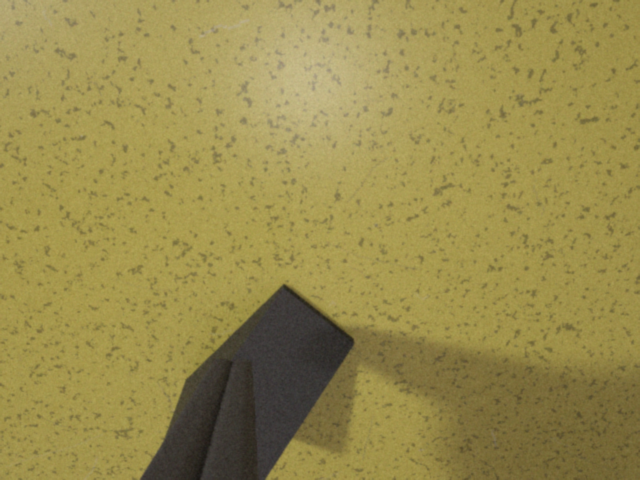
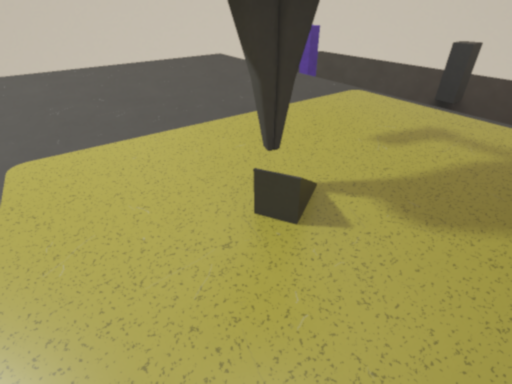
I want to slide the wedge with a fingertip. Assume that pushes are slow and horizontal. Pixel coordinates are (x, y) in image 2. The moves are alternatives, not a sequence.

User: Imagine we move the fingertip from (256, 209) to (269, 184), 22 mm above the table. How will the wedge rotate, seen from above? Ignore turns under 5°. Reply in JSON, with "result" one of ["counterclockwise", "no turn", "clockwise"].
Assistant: {"result": "clockwise"}

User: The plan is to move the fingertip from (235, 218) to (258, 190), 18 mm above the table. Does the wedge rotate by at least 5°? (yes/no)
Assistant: yes

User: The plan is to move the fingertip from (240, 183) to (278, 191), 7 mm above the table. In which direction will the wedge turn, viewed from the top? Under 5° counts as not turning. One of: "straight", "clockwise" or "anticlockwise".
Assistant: clockwise

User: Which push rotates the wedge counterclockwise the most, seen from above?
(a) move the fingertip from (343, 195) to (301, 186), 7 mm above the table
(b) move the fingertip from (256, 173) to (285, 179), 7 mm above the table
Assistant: (a)

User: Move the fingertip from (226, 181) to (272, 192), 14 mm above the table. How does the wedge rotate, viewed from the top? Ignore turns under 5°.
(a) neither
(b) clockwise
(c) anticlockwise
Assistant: c

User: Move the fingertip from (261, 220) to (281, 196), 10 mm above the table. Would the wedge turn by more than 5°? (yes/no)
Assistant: no
